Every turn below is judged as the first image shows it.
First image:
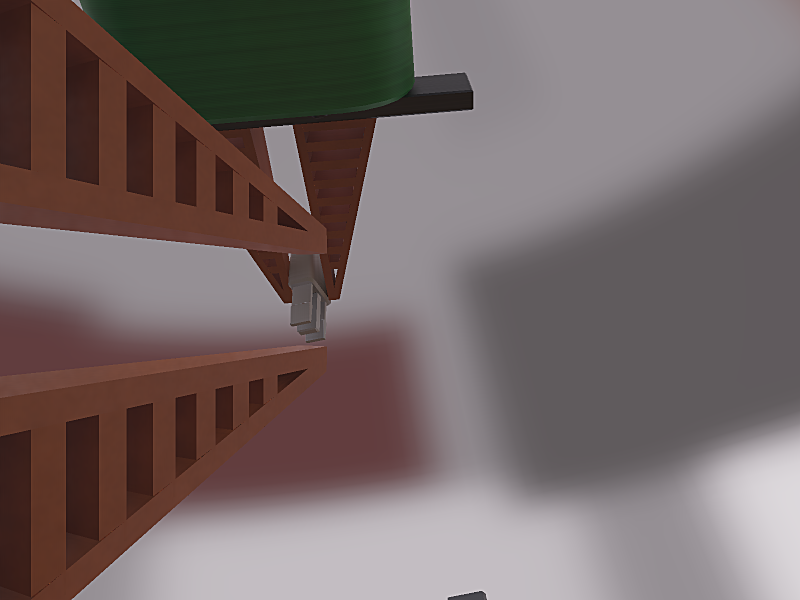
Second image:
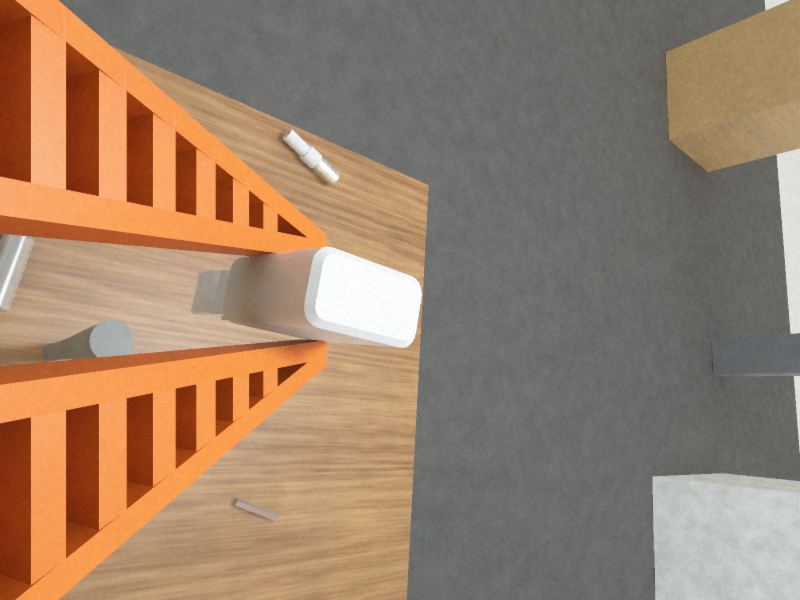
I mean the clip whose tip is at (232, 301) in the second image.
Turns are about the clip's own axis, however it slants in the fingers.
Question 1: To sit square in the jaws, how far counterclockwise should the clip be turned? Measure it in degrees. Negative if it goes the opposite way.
-13
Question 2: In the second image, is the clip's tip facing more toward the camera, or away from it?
Away
